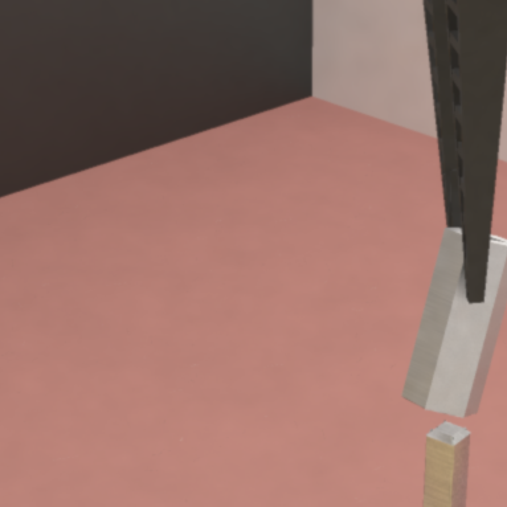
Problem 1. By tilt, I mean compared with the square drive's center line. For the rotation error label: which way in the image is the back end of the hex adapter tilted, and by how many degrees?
Right, 11.3°
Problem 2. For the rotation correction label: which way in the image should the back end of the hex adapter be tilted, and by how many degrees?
Left, 11.3°
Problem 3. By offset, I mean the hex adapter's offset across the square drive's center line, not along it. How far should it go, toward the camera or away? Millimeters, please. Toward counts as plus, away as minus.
-4.5 mm
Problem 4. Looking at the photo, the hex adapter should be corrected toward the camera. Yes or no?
No
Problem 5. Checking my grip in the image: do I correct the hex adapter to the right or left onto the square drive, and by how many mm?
Right, 3.0 mm
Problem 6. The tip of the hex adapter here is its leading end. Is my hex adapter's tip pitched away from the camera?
No.
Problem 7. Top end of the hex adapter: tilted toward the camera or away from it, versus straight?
Away
